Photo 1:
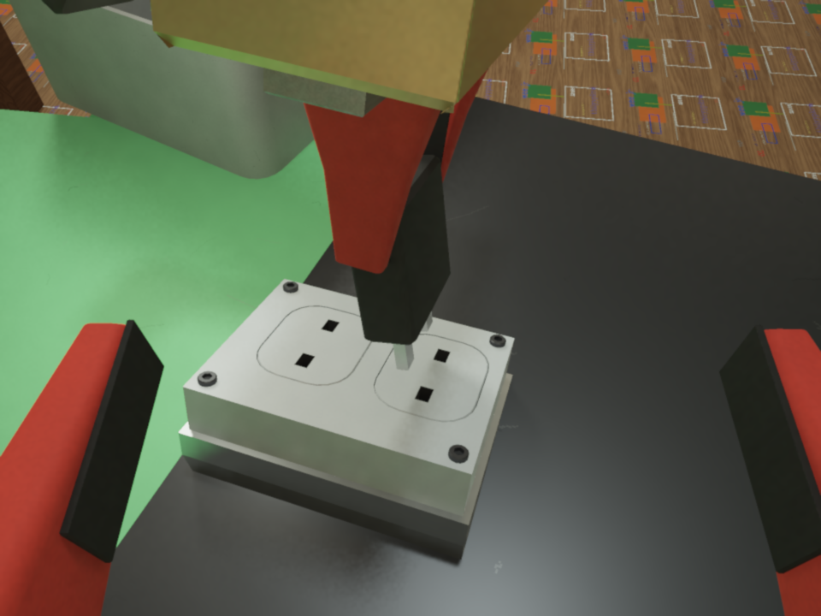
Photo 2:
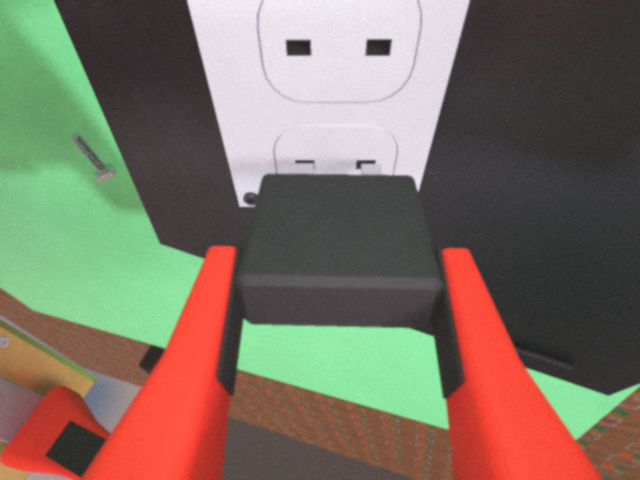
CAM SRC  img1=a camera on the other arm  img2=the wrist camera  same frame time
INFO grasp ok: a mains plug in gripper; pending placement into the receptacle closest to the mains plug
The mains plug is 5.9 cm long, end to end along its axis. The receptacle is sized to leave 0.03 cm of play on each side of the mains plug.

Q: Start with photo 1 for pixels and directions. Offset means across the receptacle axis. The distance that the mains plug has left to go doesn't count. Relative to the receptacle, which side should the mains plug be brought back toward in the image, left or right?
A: Right
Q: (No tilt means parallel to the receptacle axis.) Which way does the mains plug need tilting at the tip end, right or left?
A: Left
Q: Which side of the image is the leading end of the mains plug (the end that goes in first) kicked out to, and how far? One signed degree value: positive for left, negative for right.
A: -12°
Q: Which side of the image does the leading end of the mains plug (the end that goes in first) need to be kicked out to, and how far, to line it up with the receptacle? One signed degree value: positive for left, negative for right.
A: 12°
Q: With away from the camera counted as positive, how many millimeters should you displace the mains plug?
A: -2.0 mm
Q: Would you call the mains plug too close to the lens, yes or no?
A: No
